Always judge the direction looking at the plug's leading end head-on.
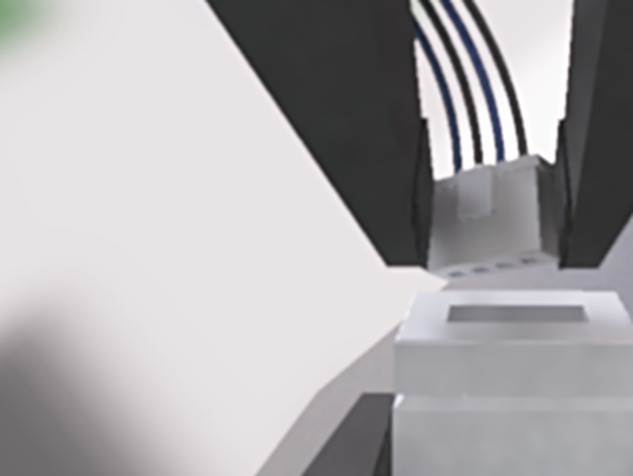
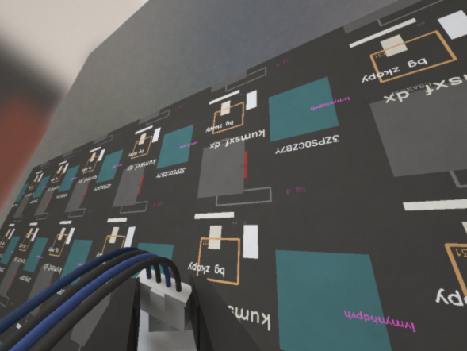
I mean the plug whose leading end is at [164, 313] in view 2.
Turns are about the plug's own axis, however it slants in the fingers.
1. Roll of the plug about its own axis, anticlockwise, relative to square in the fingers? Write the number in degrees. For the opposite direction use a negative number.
31.0
